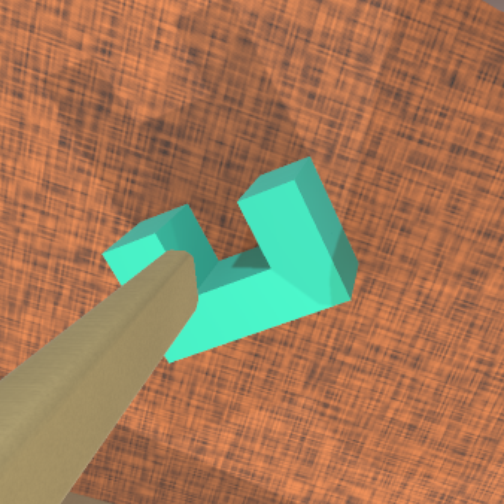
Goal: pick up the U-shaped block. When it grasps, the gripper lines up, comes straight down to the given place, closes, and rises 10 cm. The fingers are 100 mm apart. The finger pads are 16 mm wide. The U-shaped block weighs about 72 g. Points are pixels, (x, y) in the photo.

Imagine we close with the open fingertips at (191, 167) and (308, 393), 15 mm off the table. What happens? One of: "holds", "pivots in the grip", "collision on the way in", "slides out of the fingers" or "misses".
holds
